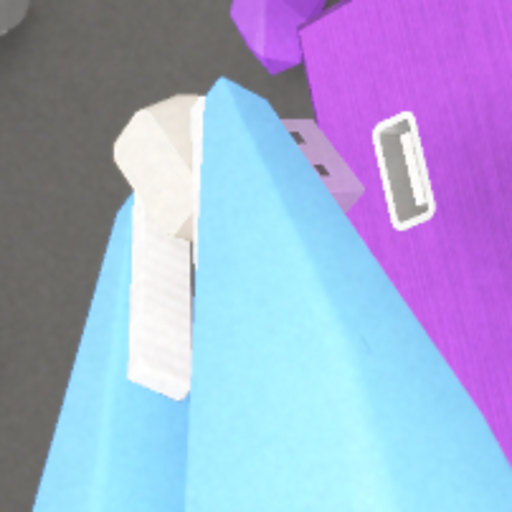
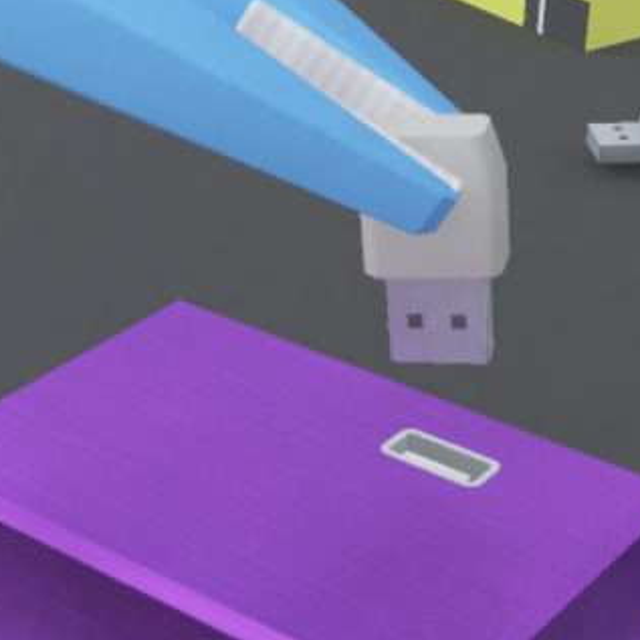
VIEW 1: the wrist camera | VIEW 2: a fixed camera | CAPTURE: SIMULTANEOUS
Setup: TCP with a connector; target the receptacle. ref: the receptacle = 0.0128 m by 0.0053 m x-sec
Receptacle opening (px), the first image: (403, 170)
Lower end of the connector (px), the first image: (329, 166)
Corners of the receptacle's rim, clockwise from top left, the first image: (377, 131), (408, 117), (430, 211), (398, 224)
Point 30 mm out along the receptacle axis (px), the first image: (237, 148)
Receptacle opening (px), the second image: (440, 457)
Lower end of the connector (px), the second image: (442, 355)
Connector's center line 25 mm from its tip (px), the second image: (431, 162)
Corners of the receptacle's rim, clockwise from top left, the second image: (386, 449), (409, 432), (494, 465), (471, 483)
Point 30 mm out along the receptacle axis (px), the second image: (455, 242)
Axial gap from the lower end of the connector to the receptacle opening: 14.4 mm
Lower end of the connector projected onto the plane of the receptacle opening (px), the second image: (435, 455)
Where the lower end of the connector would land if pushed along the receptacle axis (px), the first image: (404, 175)

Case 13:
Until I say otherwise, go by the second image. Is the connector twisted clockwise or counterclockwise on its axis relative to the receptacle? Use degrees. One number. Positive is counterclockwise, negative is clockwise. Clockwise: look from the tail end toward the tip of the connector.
23.6

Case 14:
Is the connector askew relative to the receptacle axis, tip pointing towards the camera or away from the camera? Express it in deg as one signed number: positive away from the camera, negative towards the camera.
-2.8

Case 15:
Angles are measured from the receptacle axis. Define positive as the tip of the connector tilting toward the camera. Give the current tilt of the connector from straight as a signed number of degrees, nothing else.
2.8

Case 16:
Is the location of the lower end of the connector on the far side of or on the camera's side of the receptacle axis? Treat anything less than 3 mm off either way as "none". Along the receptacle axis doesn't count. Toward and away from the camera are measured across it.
none

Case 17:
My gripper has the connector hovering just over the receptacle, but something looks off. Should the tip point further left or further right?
Further left.

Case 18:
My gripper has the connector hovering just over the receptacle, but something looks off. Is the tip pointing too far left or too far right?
Too far right.
